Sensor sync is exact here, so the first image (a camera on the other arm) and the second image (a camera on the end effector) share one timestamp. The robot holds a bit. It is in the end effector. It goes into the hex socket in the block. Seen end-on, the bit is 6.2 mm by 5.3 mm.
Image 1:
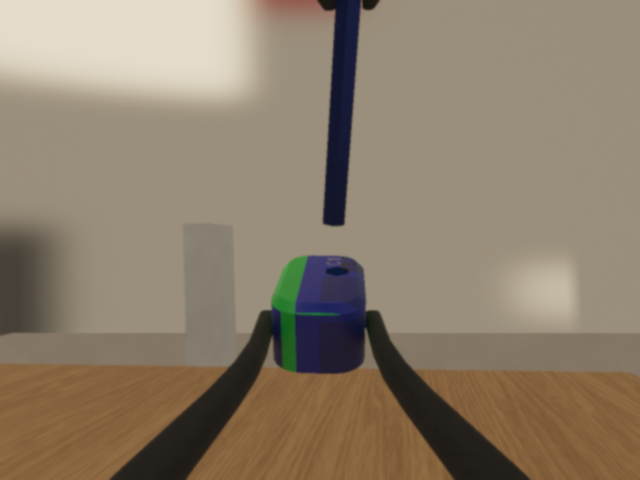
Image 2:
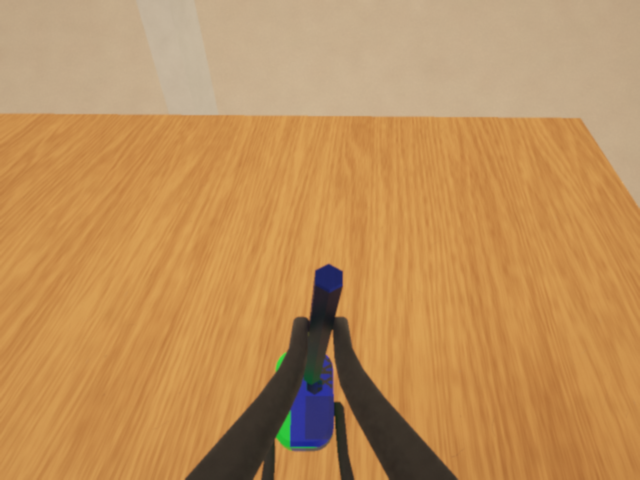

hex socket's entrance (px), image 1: [337, 271]
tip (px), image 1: [333, 223]
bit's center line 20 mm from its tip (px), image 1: [339, 139]
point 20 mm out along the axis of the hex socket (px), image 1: [337, 191]
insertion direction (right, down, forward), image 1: [0.01, 0.95, 0.30]
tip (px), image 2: [311, 375]
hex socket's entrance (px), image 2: [314, 385]
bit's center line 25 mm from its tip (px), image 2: [315, 354]
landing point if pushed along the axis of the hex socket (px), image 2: [312, 383]
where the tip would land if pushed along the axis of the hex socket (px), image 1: [333, 270]
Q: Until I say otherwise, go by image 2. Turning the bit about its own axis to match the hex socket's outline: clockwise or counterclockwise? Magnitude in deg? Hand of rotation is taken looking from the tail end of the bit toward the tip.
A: 0 degrees
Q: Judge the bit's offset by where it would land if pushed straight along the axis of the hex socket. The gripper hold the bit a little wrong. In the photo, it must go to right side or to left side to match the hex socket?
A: Right side
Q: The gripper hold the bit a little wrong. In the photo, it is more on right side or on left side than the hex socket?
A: Left side
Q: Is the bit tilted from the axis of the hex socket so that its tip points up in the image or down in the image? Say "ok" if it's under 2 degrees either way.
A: ok
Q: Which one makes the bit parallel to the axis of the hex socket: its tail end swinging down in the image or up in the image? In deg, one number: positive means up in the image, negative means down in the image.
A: -1
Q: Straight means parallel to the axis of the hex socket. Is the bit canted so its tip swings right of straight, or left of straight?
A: Left
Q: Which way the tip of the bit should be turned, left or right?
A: It should be turned to the right.
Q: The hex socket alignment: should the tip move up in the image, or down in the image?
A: down
